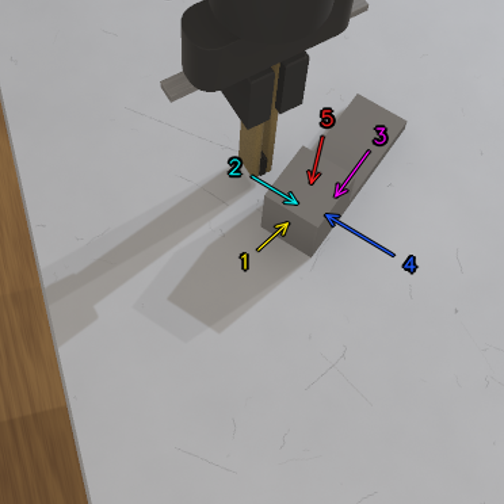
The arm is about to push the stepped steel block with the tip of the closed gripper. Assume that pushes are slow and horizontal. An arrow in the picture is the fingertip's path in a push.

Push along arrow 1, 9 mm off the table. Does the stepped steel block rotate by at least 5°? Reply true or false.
false
